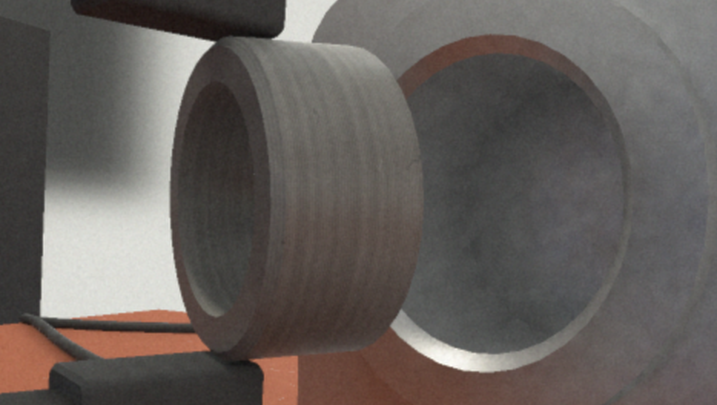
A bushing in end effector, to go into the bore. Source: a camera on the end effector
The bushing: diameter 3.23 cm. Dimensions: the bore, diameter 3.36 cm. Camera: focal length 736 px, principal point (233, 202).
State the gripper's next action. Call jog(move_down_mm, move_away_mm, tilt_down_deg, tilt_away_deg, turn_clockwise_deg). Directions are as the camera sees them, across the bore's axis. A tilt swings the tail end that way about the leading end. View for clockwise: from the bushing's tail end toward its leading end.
jog(-0.6, -5.9, -3, -14, 0)
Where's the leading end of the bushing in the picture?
(334, 198)
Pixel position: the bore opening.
(464, 202)
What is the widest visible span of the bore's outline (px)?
304
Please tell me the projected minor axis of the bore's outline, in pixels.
254
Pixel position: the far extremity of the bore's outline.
(358, 195)
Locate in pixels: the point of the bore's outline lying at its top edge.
(475, 51)
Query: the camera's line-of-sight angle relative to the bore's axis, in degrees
38.1
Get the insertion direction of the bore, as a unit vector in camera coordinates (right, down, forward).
[0.82, 0.05, 0.57]
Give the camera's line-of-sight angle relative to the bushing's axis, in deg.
61.5
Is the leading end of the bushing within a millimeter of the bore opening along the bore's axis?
no
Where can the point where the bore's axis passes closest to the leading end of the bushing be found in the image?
(374, 195)
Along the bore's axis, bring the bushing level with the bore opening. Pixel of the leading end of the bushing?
(422, 204)
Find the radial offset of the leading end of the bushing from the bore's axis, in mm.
6.0
